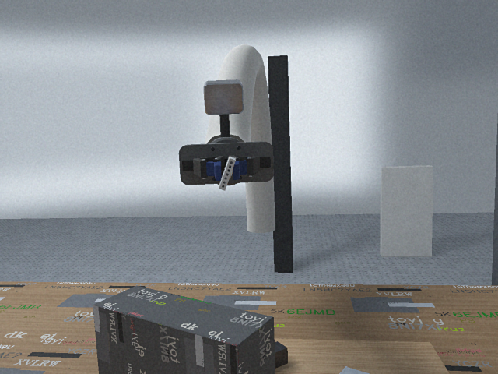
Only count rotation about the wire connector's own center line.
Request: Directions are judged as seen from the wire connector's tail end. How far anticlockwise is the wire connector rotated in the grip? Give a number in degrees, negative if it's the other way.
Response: +22
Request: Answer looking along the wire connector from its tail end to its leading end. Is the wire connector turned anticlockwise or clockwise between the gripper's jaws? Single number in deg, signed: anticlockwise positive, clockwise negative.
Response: +22
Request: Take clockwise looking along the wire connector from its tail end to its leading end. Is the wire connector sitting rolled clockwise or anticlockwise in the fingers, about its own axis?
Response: anticlockwise
